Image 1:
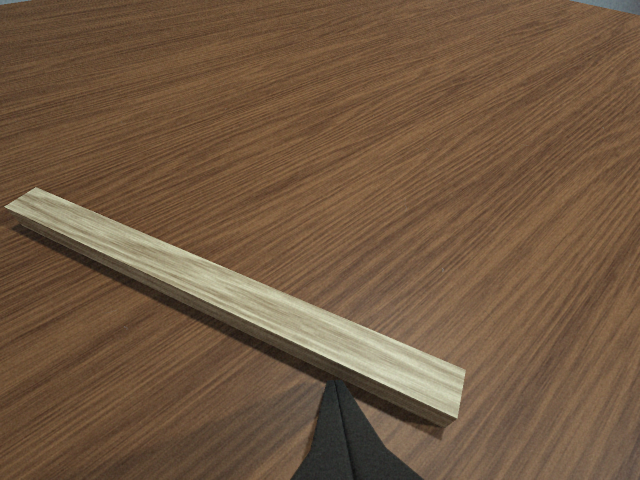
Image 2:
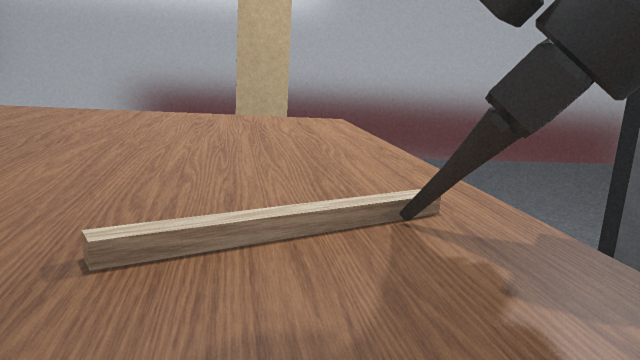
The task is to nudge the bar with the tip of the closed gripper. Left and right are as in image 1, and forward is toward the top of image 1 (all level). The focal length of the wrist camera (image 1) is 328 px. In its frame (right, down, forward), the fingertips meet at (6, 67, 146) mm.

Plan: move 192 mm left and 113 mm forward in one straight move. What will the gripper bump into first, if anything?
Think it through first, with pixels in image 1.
Path of the gripper's tip: (334, 389) to (40, 209)
Height above the table: 5 mm to 5 mm
After 39 mm, a finger hits the bar at (270, 337).
Answer: The bar

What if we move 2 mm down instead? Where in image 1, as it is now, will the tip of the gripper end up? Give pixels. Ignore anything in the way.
(334, 391)

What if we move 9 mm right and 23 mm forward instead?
(350, 340)
